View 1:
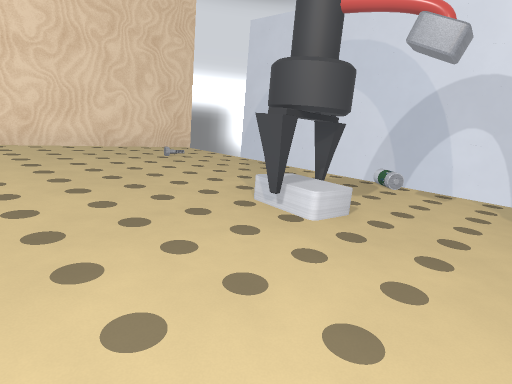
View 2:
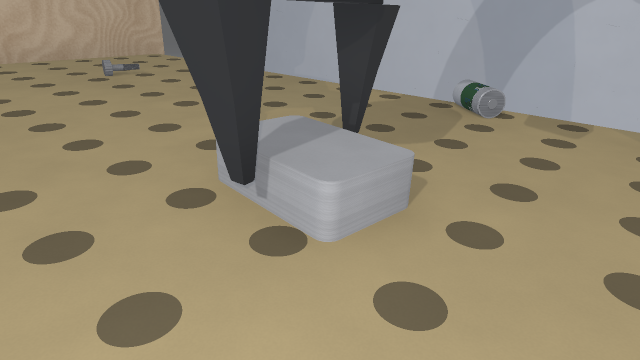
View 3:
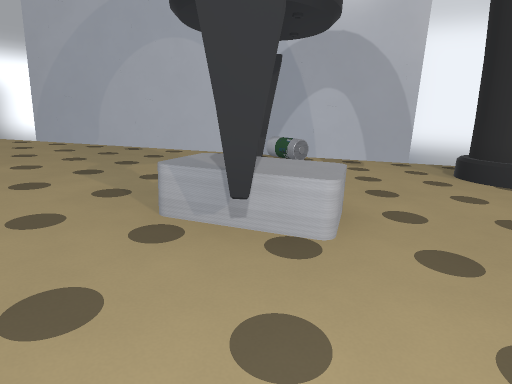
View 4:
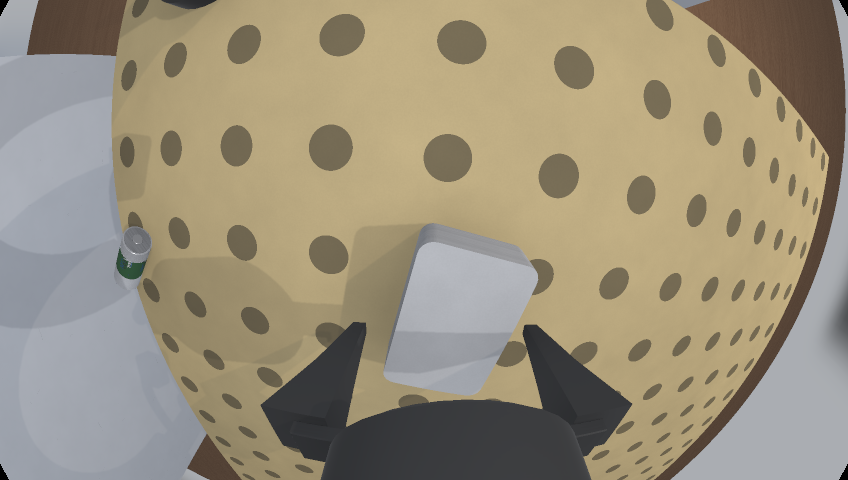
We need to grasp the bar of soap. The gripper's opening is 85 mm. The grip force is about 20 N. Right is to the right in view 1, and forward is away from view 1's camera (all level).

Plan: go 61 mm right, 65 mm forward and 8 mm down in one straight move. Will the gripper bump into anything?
Yes.
